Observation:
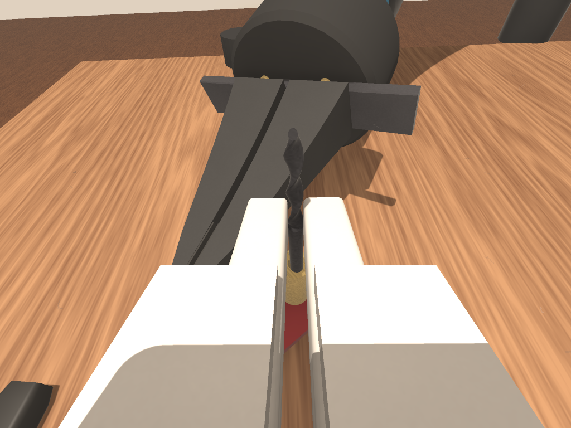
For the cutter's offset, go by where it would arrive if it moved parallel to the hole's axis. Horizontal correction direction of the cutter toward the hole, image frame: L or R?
L
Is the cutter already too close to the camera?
Yes
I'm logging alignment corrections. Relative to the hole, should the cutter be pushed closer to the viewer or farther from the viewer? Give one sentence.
It should be pushed farther from the viewer.
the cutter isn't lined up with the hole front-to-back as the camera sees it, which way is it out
forward, toward the camera
